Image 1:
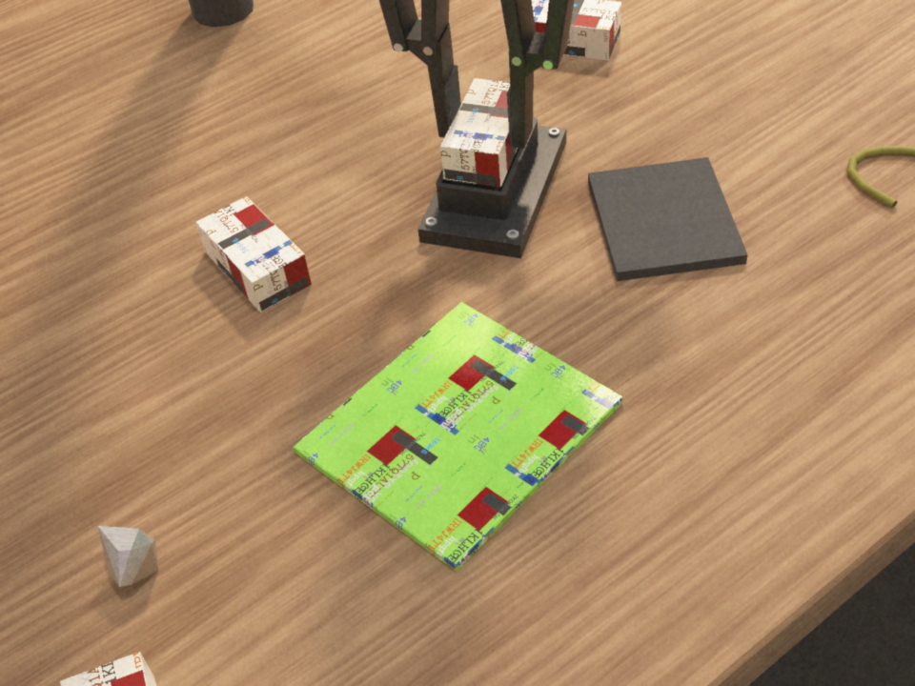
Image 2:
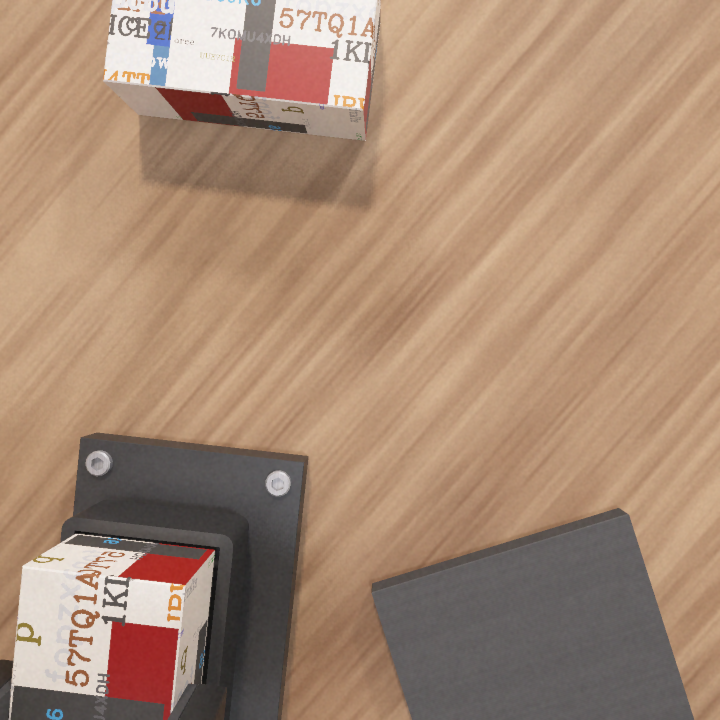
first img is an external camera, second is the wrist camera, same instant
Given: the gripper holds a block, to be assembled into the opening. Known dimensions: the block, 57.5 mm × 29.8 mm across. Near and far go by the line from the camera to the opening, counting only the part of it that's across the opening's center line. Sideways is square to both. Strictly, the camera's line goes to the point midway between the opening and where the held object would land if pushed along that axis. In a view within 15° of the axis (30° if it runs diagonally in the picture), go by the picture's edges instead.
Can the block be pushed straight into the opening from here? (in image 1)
Yes. It's lined up and straight, so slide it straight in.
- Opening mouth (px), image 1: x=487, y=150
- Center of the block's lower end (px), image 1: x=488, y=148
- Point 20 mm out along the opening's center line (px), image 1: x=485, y=119
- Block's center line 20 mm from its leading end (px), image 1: x=486, y=116
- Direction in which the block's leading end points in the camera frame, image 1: [0.08, 0.67, 0.74]
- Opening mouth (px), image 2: x=133, y=675
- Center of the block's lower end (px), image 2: x=132, y=675
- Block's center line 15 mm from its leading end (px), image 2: x=102, y=714
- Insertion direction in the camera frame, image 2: [0.03, -0.02, 1.00]
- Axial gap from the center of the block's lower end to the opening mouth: 1 mm
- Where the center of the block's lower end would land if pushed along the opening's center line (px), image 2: x=134, y=672
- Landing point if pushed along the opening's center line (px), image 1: x=488, y=149
